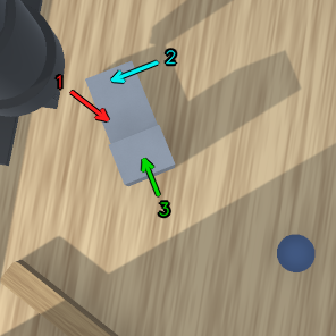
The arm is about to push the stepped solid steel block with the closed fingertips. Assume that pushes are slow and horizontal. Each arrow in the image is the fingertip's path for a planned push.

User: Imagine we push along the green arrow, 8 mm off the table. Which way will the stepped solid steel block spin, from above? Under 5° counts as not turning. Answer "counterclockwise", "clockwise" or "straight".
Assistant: straight
